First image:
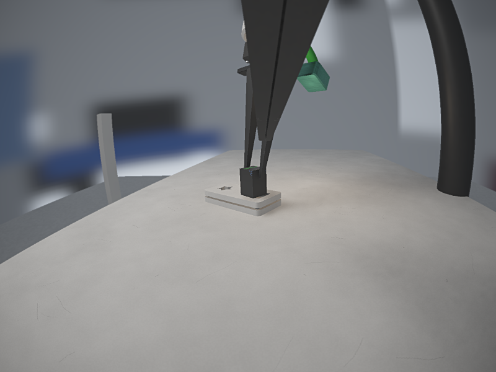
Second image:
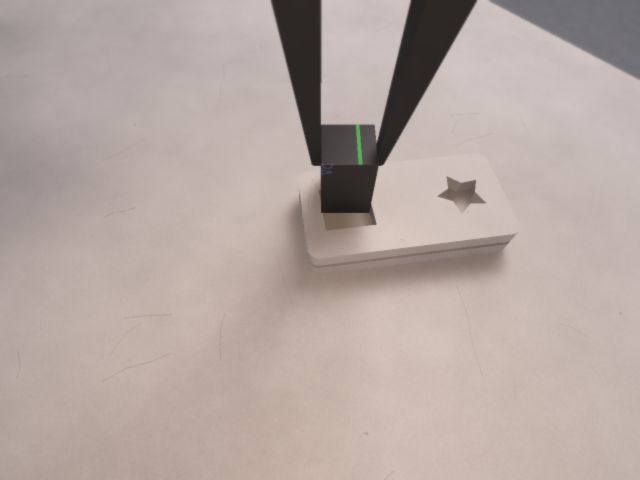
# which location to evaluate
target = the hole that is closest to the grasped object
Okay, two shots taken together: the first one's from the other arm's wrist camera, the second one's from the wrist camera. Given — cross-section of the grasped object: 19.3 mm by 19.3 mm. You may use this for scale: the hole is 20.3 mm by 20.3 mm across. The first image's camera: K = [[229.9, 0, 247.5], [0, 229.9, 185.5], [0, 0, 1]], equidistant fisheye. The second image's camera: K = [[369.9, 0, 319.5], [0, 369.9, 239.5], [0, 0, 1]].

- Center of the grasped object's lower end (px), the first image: [253, 194]
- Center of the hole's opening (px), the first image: [257, 194]
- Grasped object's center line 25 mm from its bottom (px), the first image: [252, 170]
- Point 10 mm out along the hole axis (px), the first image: [256, 185]
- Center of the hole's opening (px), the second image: [346, 206]
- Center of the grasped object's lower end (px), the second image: [344, 193]
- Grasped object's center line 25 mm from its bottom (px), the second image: [348, 149]
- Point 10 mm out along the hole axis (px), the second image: [348, 191]
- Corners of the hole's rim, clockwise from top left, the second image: [318, 190], [366, 184], [376, 224], [325, 230]
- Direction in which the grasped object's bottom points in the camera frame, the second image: [0.00, 0.51, 0.86]
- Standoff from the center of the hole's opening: 1.5 mm
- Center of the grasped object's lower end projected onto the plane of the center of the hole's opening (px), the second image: [344, 195]
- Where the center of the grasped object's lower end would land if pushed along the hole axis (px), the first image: [253, 195]
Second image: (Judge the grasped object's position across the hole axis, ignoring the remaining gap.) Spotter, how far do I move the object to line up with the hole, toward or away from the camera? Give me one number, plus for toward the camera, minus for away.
+5.4 mm
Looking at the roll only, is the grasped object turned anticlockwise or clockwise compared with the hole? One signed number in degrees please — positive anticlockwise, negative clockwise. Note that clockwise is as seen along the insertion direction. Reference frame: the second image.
-8
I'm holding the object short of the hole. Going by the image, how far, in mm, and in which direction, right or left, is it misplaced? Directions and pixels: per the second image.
1.6 mm, left
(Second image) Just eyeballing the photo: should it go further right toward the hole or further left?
It should go further right.
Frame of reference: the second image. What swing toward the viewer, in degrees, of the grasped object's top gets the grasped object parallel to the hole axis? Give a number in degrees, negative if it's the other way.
0
